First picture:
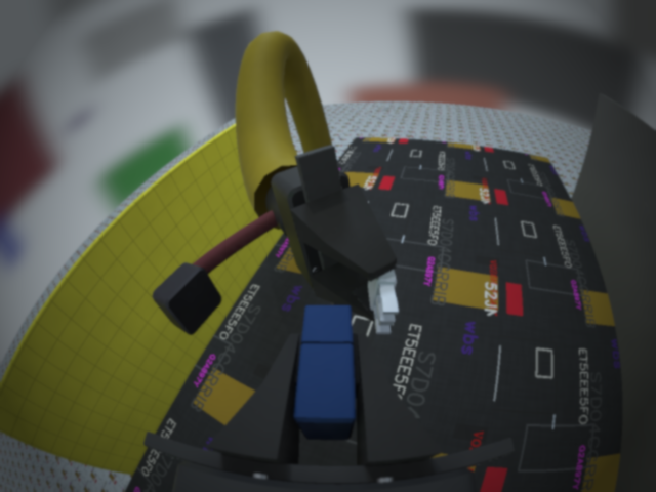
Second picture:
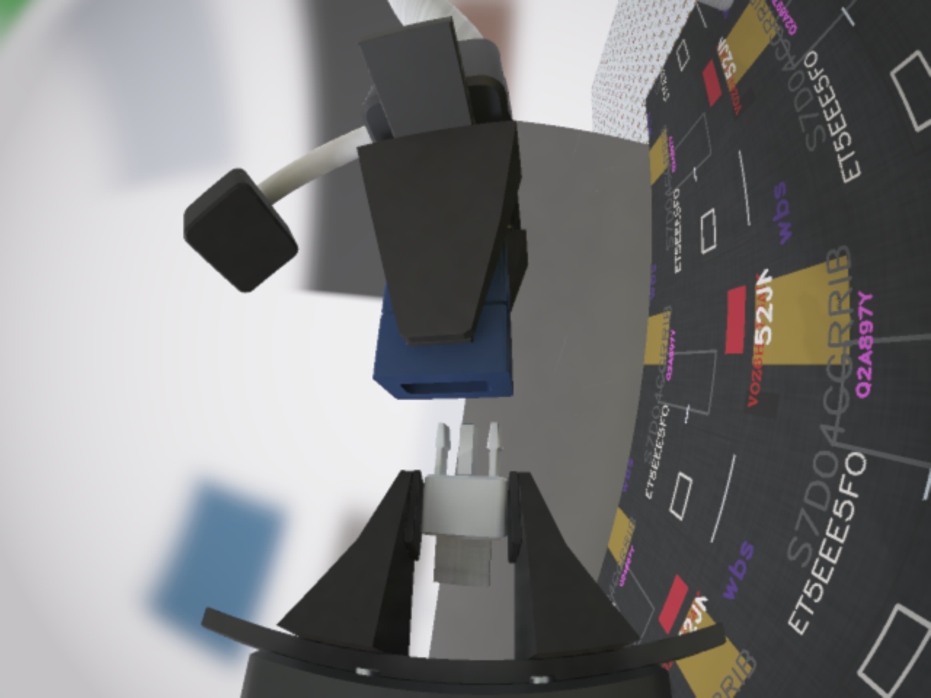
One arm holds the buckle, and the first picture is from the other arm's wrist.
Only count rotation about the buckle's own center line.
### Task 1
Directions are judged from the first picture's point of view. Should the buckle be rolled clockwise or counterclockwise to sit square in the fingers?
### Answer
counterclockwise

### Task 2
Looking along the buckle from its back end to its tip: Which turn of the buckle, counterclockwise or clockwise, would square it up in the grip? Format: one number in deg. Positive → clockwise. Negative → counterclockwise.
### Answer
11.6

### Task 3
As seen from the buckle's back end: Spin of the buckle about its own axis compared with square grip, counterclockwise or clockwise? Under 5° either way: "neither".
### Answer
counterclockwise

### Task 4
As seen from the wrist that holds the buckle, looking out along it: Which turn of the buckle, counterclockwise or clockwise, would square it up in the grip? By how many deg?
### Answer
clockwise, 11.6°
